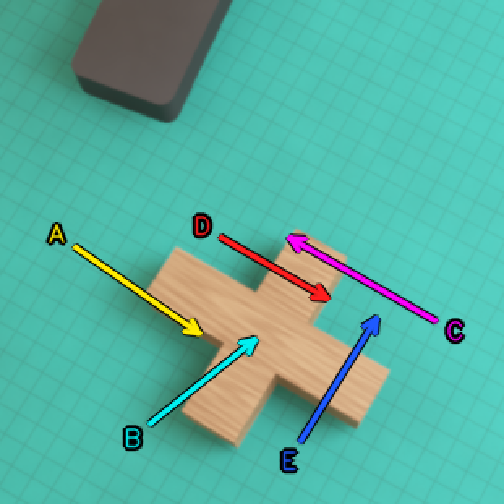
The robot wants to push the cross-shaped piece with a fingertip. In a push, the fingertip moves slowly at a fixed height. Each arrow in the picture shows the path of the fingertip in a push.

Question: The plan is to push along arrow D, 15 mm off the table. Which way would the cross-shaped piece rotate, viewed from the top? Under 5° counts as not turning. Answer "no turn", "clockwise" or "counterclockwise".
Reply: clockwise
